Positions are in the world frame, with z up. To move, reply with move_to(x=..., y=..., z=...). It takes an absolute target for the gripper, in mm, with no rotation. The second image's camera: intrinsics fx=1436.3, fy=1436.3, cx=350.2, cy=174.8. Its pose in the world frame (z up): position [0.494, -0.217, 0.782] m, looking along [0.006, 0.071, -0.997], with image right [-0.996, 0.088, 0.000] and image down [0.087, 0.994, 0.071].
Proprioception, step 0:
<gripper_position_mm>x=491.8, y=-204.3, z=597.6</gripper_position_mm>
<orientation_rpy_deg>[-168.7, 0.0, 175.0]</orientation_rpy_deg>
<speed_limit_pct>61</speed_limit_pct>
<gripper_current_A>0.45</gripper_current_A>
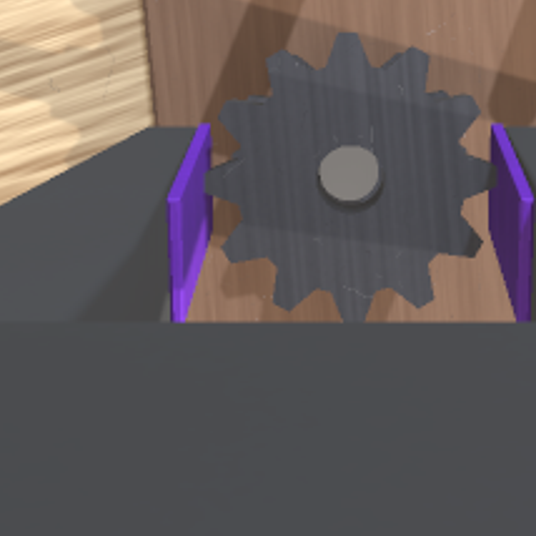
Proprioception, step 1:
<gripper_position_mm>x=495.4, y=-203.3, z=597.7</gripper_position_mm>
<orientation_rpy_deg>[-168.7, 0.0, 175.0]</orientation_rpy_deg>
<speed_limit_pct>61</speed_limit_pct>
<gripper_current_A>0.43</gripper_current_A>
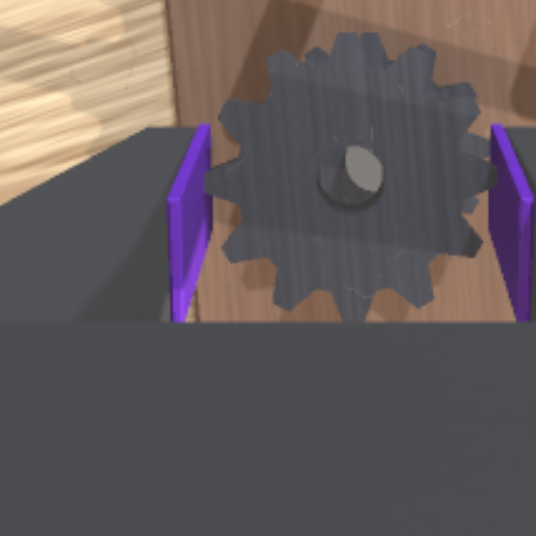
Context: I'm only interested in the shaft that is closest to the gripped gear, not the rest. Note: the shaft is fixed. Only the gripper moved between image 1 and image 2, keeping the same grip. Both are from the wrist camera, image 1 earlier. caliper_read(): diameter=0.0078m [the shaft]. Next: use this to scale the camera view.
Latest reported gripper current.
0.43 A
